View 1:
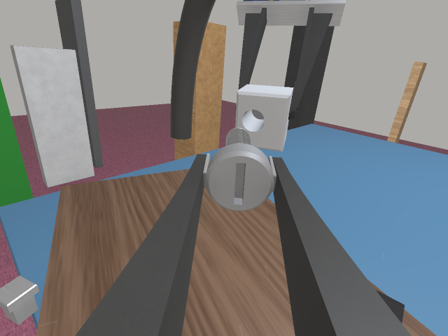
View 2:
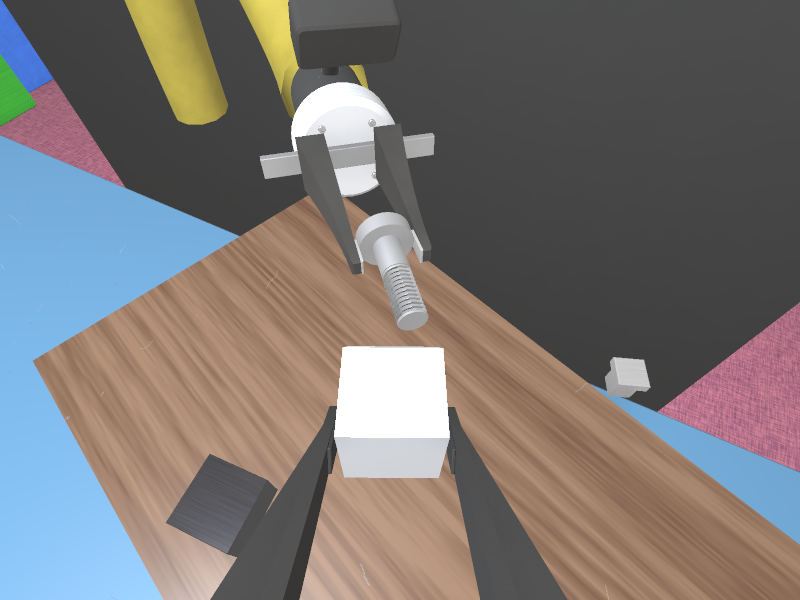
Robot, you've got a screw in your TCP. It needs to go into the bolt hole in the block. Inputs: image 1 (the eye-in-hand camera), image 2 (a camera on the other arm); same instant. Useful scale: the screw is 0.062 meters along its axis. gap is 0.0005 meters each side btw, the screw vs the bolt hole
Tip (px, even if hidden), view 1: (237, 138)
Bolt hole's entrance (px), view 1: (253, 120)
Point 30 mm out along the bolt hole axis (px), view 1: (243, 133)
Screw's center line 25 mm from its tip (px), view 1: (238, 152)
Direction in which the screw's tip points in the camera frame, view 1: [0.04, -0.43, 0.90]
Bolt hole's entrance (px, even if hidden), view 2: (405, 370)
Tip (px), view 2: (413, 321)
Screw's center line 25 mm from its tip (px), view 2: (399, 281)
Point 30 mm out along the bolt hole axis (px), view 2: (404, 313)
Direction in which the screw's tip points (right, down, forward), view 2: [0.26, 0.77, -0.58]
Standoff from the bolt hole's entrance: 28.9 mm
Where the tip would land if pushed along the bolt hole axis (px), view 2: (414, 375)
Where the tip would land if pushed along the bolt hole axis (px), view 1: (247, 126)
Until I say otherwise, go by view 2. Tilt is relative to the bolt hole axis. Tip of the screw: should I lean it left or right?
Left.
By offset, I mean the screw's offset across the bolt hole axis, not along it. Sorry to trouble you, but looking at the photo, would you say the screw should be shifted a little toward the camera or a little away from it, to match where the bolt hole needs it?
toward
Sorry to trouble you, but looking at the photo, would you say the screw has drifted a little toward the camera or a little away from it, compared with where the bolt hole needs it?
away
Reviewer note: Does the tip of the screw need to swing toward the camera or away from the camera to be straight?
The tip needs to swing 2° toward the camera.
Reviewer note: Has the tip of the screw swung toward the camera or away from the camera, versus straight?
The tip has swung 2° away from the camera.
